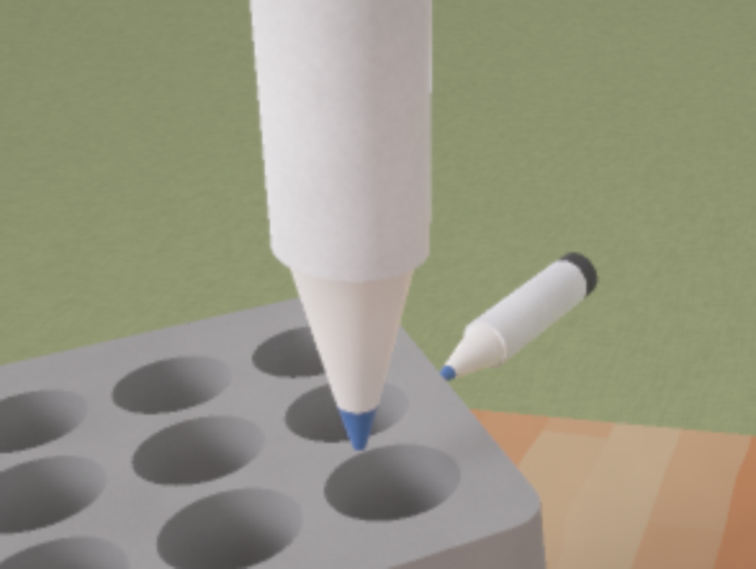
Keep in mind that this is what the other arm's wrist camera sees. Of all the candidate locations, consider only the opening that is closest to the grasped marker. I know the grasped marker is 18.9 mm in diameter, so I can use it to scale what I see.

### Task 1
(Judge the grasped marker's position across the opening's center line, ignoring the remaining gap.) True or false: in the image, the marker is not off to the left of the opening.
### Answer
False
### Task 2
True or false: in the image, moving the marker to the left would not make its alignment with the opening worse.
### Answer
False
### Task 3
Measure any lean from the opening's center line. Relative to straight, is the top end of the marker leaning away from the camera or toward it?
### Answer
It leans 4 degrees toward the camera.
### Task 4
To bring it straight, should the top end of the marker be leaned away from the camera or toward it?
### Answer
Lean it 4 degrees away from the camera.
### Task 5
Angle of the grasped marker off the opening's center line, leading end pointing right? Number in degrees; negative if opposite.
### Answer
-7
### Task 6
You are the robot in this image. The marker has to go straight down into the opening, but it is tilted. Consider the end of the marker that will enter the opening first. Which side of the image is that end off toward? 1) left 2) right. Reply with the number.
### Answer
1
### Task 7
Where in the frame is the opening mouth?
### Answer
(392, 480)
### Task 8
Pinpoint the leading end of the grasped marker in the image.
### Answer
(359, 446)
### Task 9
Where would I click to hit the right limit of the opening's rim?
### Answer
(459, 469)
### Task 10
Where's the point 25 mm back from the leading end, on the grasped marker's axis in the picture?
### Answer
(353, 284)
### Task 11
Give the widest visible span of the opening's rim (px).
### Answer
137
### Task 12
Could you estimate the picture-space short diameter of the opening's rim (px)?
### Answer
74
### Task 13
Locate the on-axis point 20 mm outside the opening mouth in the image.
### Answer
(370, 357)
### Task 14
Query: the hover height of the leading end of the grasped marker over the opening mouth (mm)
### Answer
6.4
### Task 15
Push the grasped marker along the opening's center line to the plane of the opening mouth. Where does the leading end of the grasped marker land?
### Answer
(367, 484)
